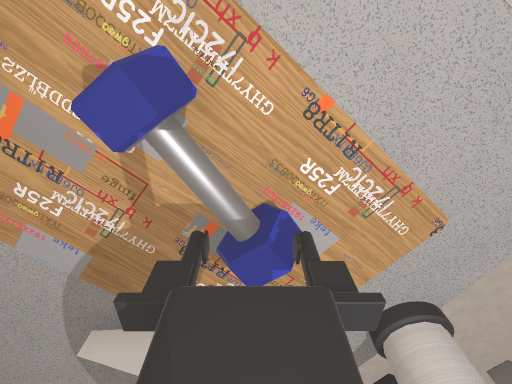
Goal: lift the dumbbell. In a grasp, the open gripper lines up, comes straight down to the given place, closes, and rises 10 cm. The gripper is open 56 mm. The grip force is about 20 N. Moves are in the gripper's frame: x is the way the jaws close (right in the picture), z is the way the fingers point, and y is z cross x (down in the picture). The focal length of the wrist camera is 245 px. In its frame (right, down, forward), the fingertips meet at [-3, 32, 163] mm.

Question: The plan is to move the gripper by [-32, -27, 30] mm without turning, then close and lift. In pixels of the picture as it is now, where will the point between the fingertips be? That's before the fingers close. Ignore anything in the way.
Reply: [207, 183]

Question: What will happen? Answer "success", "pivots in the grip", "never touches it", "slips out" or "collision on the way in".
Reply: slips out

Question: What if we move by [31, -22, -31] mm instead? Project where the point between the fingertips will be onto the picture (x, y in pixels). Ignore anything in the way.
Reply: [311, 244]
